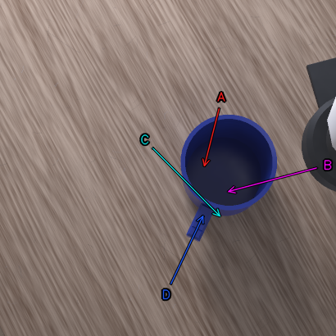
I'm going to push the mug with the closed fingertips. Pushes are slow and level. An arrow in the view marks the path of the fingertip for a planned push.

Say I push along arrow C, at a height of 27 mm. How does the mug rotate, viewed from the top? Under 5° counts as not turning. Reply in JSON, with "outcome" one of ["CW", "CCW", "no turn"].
{"outcome": "CCW"}
